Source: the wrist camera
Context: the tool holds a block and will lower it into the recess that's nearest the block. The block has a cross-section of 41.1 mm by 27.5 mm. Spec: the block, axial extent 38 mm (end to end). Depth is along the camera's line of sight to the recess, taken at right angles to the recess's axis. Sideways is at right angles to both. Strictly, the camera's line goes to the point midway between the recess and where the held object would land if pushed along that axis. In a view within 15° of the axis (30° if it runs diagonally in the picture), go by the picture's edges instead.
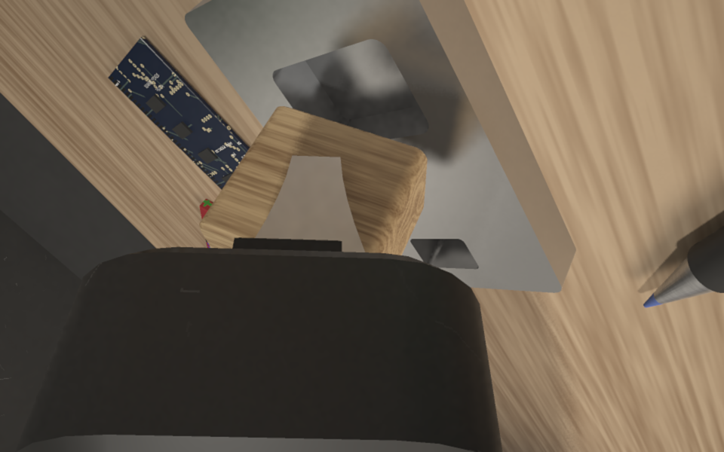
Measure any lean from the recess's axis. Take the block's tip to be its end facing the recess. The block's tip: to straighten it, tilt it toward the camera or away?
Away, by 4°.
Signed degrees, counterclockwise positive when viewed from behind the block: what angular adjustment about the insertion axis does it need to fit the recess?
+34
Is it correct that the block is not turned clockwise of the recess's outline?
No
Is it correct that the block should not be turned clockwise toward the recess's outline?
Yes
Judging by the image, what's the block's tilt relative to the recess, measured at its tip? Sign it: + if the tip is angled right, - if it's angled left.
-6°
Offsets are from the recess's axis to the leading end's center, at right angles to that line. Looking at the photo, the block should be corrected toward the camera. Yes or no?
Yes
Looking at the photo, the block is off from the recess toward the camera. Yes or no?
No
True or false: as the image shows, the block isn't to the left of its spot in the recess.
True
